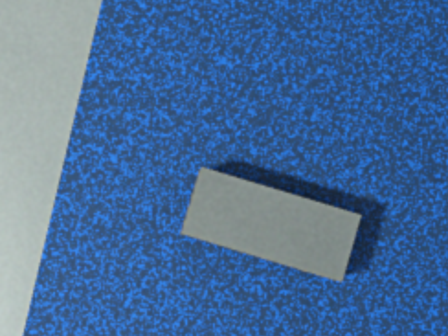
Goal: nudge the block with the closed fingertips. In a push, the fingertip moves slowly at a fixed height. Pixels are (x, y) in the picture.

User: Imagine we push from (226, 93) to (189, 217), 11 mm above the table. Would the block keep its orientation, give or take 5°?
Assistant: No
